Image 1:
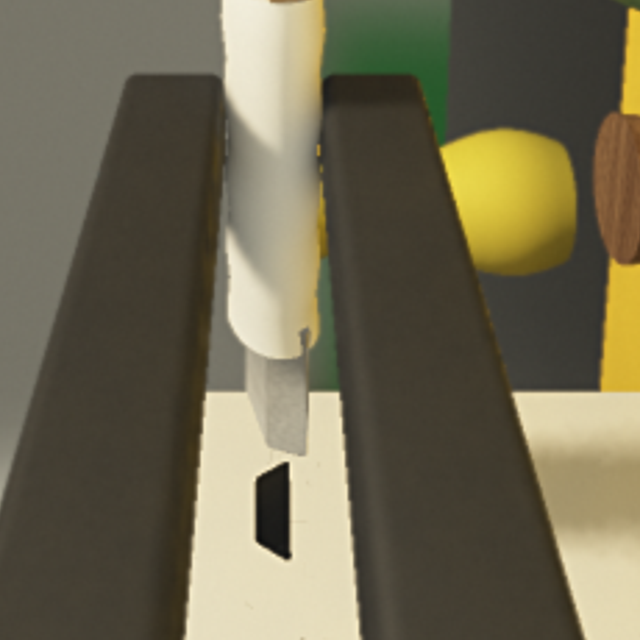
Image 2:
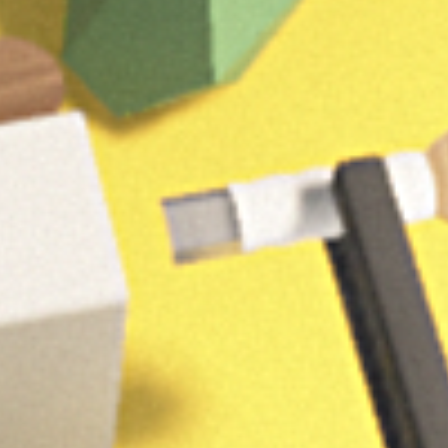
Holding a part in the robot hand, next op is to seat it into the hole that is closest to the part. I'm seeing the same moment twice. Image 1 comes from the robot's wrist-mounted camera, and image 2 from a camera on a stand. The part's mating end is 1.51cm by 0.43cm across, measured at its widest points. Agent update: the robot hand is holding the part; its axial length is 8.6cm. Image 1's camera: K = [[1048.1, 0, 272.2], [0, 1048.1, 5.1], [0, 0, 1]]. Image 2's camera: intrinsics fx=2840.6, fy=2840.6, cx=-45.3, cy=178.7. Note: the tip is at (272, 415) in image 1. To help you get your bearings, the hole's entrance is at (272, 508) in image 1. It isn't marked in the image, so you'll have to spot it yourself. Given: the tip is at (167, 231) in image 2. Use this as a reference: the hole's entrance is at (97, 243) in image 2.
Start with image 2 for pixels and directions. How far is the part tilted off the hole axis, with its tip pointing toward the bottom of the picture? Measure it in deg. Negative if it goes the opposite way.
0.0
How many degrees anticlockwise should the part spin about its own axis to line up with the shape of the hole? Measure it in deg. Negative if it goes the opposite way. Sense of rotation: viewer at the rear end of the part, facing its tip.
-16.1
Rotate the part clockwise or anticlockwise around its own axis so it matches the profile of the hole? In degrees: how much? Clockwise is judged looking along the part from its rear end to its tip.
clockwise, 16.1°
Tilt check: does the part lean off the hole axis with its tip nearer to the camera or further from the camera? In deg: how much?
0.0°
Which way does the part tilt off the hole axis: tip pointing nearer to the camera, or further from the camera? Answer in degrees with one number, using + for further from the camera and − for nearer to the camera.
0.0
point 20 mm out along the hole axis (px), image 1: (272, 383)
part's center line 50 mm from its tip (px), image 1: (272, 37)
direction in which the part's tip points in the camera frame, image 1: [0.00, 0.93, 0.37]
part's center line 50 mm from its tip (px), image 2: (397, 189)
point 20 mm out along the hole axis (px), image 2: (190, 226)
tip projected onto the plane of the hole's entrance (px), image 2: (97, 243)
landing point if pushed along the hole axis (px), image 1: (272, 508)
